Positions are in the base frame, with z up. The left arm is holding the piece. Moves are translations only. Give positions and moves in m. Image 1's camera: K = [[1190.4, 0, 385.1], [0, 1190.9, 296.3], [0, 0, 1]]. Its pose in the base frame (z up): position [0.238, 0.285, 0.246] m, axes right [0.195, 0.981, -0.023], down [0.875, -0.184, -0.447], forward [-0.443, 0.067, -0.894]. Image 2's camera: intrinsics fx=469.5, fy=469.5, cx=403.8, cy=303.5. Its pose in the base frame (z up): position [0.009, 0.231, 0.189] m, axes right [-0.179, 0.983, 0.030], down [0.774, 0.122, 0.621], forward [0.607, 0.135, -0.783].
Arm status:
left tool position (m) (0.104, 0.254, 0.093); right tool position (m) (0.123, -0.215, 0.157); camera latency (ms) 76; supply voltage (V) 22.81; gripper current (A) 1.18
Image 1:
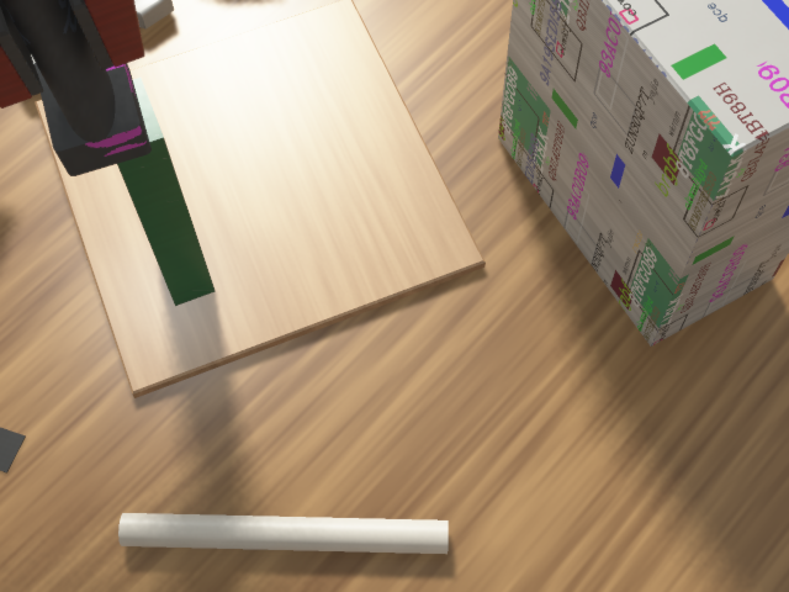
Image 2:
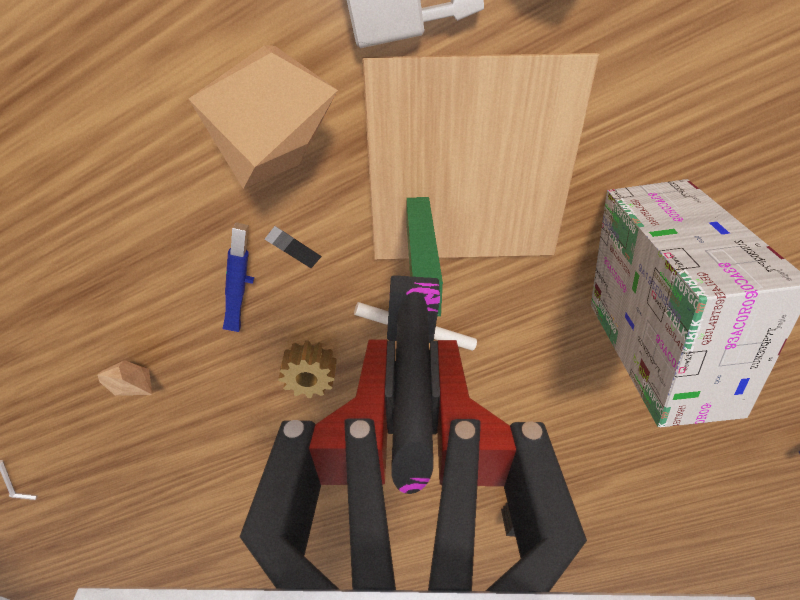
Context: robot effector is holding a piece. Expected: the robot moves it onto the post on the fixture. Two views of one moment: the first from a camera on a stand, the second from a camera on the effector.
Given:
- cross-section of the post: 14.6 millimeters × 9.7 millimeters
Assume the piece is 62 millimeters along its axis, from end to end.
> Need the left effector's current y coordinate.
0.254 m
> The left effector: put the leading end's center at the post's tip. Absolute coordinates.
(0.103, 0.259, 0.092)
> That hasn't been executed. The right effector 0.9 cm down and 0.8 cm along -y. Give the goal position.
(0.123, -0.223, 0.148)
